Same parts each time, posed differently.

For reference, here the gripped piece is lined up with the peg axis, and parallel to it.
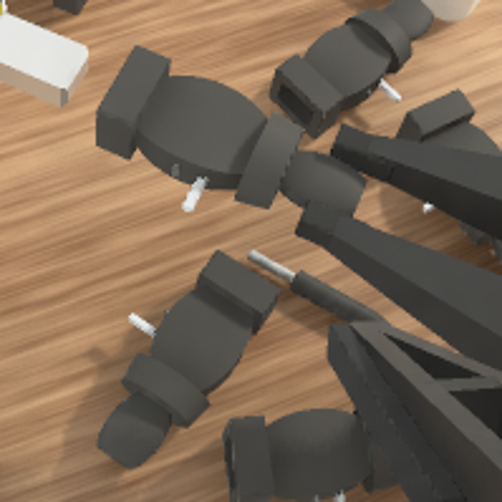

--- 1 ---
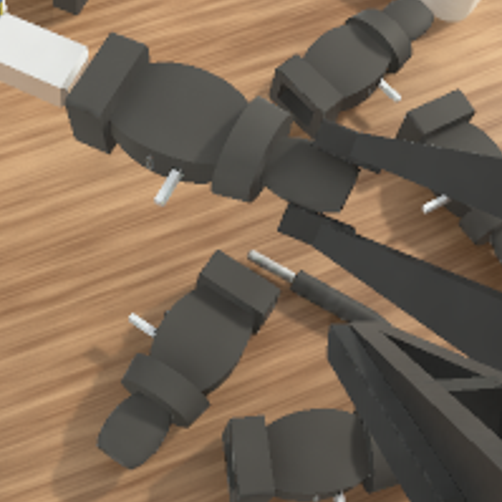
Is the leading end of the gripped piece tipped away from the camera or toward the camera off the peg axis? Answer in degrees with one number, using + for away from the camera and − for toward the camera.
9
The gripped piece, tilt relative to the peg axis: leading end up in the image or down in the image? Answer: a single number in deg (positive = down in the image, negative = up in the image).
1
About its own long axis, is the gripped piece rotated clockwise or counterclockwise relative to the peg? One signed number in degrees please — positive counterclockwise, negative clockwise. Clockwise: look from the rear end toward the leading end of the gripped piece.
3
